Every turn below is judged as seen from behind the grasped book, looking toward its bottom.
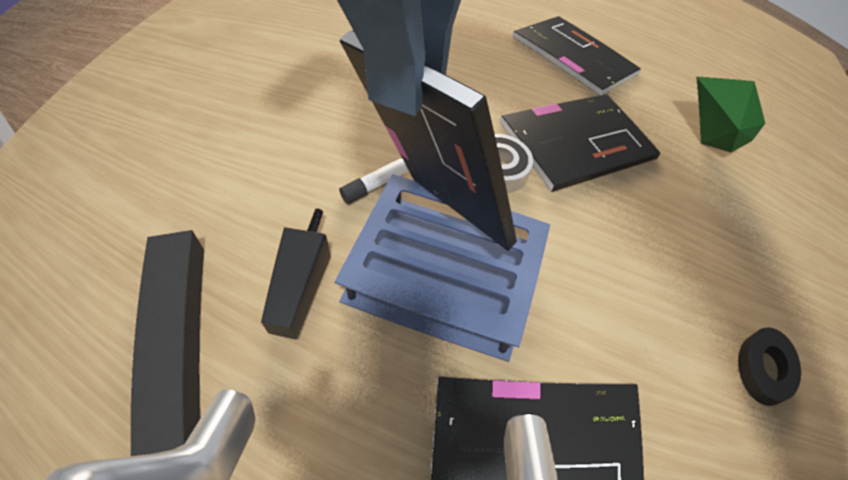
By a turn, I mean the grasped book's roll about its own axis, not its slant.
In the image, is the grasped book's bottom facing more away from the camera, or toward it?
Away
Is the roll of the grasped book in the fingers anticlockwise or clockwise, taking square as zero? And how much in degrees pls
Clockwise, 22°
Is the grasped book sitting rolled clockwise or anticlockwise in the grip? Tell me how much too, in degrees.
Clockwise, 22°
